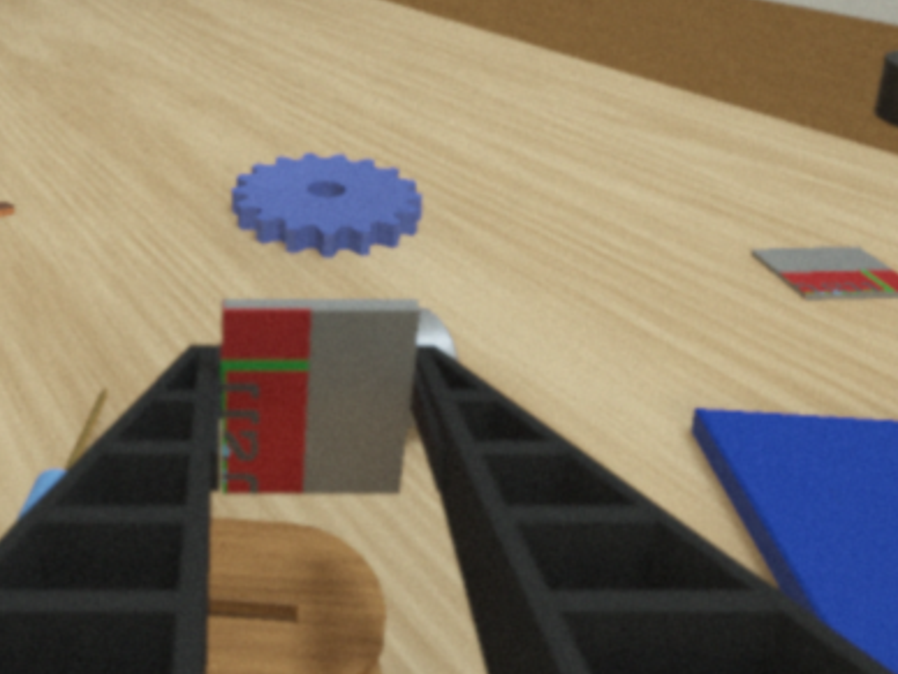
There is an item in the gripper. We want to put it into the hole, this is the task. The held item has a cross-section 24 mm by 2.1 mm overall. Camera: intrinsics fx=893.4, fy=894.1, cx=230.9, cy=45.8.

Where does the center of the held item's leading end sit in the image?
[310, 488]

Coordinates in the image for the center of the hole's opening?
[210, 605]

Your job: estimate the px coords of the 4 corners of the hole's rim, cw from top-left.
[128, 591], [296, 603], [296, 620], [124, 608]

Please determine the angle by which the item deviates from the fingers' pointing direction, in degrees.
79

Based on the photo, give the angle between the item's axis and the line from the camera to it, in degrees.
39

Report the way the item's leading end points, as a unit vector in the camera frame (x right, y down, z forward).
[0.00, 0.91, 0.42]

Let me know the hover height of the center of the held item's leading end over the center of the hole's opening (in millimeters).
21.5

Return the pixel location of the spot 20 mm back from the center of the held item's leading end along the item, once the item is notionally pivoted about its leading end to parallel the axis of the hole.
[313, 361]

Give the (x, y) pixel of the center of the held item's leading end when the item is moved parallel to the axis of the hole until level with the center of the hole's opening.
[307, 613]

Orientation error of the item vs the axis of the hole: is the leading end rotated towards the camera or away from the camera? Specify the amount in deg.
9° away

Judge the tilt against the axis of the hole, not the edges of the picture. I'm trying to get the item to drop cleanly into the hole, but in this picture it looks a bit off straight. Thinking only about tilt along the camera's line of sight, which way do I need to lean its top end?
Away from the camera

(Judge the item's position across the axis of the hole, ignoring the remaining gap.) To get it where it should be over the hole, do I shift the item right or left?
left

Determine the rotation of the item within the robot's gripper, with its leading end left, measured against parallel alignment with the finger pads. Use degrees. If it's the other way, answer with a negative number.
0

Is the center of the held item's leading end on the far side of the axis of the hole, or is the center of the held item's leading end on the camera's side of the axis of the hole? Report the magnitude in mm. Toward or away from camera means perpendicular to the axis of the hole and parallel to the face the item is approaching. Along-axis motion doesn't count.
0.8 mm to the camera's side

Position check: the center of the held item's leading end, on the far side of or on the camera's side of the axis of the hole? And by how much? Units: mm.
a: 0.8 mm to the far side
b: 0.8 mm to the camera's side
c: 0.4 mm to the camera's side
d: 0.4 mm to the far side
b

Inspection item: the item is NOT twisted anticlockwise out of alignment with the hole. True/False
False

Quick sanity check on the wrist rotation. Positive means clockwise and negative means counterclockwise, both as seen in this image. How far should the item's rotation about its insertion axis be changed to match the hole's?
5°
